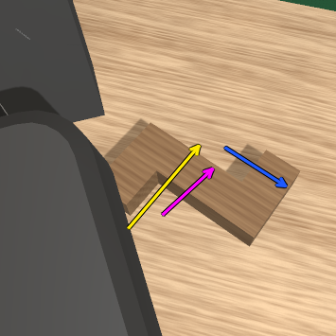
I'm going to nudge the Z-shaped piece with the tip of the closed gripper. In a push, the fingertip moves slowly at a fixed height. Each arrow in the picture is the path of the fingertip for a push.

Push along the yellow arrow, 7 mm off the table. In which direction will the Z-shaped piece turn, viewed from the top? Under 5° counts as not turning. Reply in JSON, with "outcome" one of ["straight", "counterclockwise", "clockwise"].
{"outcome": "clockwise"}
